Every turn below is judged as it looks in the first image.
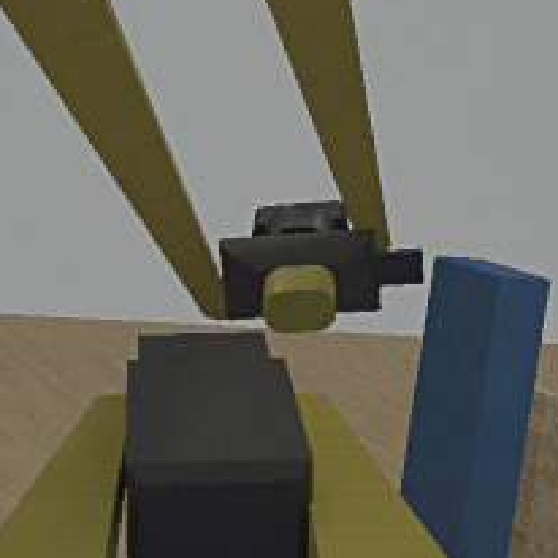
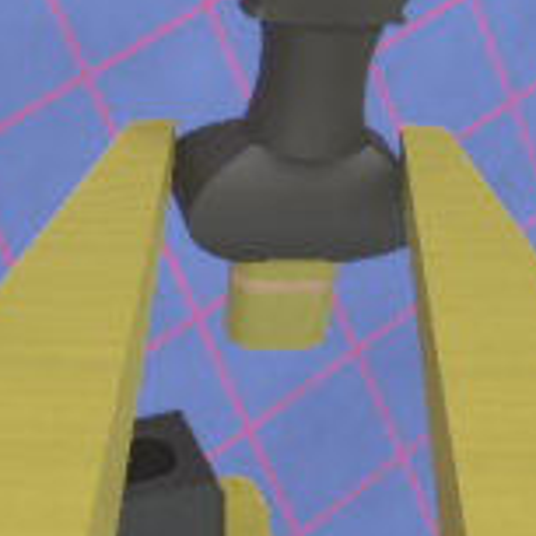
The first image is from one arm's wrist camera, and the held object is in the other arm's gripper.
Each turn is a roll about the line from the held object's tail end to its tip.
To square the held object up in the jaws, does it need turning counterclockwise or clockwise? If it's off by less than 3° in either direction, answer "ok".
counterclockwise
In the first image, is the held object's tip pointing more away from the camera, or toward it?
toward
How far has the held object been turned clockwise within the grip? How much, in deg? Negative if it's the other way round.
16
